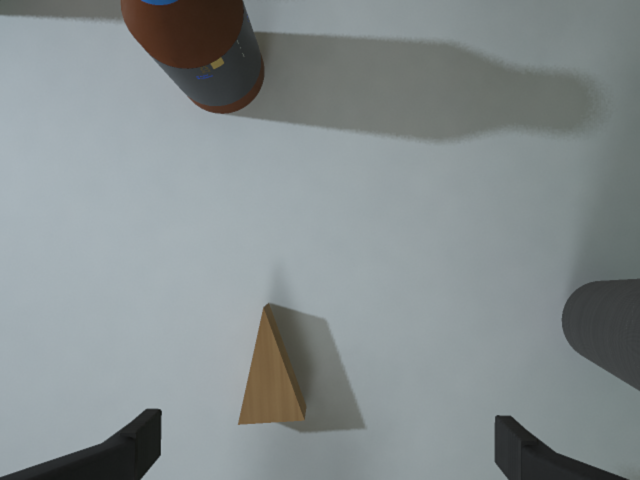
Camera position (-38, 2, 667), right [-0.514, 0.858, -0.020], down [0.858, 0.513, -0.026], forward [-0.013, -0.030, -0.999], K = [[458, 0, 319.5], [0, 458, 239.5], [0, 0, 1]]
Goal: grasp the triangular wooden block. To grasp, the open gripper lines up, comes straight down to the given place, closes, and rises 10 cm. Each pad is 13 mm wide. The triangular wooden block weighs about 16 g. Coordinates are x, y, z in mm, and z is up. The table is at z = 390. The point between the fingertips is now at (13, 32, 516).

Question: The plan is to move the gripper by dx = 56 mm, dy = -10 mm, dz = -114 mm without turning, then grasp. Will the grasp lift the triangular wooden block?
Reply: No

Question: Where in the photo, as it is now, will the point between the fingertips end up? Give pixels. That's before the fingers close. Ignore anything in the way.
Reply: (262, 430)

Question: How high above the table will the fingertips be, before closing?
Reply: 12 mm
